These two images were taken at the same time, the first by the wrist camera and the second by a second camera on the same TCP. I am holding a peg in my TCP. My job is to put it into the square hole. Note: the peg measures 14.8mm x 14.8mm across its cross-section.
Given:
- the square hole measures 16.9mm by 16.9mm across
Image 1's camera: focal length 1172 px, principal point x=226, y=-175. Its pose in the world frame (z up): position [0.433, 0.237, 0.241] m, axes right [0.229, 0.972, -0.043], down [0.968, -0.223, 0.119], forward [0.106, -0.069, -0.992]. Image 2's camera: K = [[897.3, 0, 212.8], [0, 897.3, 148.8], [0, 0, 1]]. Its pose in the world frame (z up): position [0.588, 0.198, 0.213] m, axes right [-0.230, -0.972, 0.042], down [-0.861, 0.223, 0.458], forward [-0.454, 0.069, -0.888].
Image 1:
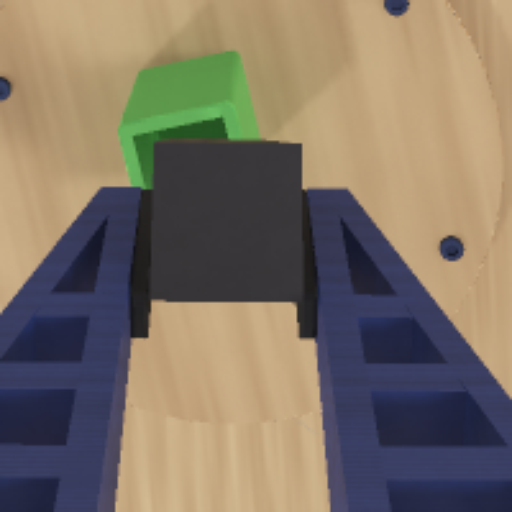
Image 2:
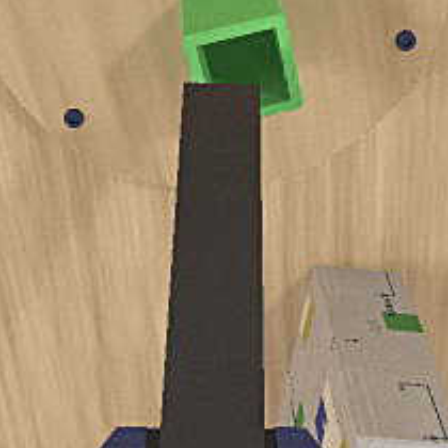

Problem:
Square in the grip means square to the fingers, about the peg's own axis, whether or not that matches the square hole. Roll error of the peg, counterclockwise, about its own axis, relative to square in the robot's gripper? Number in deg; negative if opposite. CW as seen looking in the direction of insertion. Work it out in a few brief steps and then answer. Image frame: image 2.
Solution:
Across its tip, its midline runs from x=184, y=108 to x=258, y=110
Square in the fingers, that would run from x=184, y=109 to x=258, y=110
So it's rolled about 0°
Answer: 0
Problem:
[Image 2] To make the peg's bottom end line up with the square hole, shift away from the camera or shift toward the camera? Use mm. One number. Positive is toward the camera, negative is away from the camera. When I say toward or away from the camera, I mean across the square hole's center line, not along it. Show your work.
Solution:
Image 2: tip at x=221, y=109, square hole at x=244, y=73
Image 1: tip at x=214, y=183, square hole at x=188, y=170
Let g be the gap along the axis, d the offset away from image 2's camera, and s the offset to the right in image 2
s ≈ -5.8 mm
In image 2 it looks 6.2 mm out along the axis: 0.39 g + 0.92 d + 0.04 s = 6.2
In image 1 it looks 1.4 mm out along the axis: 0.4 g - 0.87 d + 0.29 s = 1.4
Solving: g = 11.9 mm, d = 1.9 mm
Answer: +1.9
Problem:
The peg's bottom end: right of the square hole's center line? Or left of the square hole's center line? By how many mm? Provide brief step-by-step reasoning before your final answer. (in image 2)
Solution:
Tip at x=221, y=109, square hole at x=244, y=73
Gap along the axis ≈ 11.8 mm
Pushed straight in, it lands at x=218, y=86
Its miss has a component of 27.4 px left
Scale that way ≈ 4.76 px/mm
Offset = 27.4 / 4.76 = 5.8 mm
Answer: Left, 5.8 mm
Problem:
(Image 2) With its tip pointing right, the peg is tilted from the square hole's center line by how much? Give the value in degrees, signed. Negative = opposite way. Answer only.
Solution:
+7
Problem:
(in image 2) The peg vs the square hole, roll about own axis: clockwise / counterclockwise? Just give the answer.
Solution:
Clockwise
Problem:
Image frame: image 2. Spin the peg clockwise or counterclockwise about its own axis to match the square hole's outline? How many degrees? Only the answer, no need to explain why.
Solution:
Counterclockwise, 14 degrees
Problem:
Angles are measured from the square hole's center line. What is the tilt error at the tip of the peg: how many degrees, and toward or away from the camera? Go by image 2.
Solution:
21° toward the camera
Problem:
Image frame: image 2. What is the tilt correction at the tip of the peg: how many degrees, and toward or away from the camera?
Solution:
21° away from the camera
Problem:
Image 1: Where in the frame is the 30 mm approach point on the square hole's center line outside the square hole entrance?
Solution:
x=173, y=249
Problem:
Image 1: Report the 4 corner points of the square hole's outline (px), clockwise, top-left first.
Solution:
x=132, y=135, x=223, y=116, x=244, y=204, x=154, y=222
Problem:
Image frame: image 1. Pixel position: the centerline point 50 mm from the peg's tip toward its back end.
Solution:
x=220, y=199
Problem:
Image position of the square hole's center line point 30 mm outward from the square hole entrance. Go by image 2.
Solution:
x=256, y=137
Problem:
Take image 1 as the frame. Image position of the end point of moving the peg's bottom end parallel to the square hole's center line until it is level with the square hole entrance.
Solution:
x=218, y=156
